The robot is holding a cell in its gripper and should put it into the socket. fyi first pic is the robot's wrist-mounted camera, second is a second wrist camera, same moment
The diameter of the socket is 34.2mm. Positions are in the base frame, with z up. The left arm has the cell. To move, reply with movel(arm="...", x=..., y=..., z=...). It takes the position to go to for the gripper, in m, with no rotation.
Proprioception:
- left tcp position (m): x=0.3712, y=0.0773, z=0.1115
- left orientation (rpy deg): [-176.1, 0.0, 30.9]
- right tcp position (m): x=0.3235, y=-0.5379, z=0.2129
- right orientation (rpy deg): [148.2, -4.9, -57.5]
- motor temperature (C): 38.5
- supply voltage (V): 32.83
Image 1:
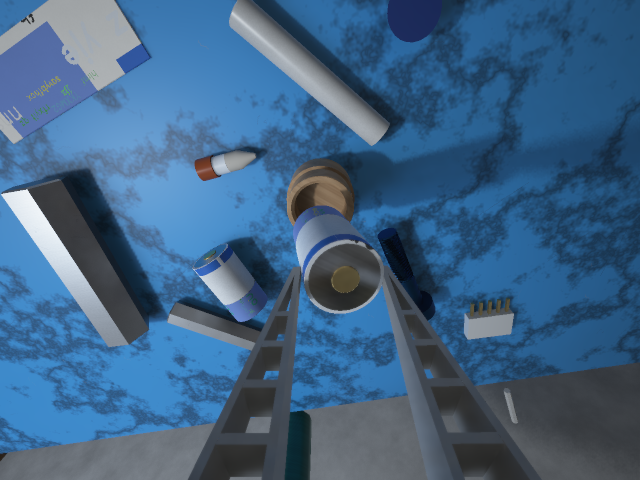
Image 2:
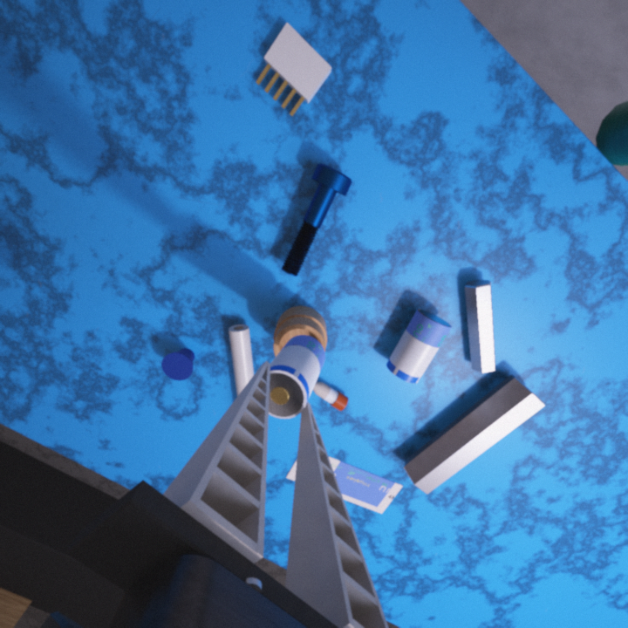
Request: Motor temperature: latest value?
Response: 38.5 C
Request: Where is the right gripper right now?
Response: x=0.3235, y=-0.5379, z=0.2129
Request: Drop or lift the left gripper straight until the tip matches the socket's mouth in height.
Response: movel(arm="left", x=0.3712, y=0.0773, z=0.0914)
